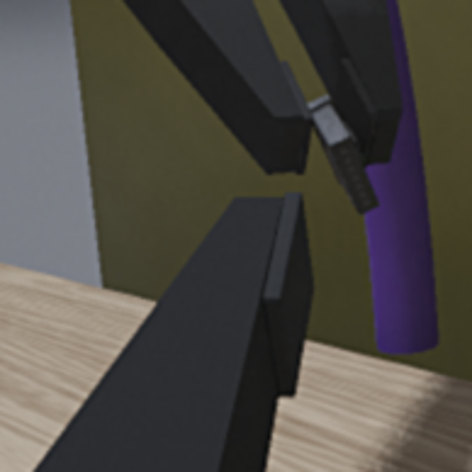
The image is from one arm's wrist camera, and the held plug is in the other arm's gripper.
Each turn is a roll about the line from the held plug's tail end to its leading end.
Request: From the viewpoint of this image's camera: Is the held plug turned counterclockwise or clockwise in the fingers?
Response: Counterclockwise
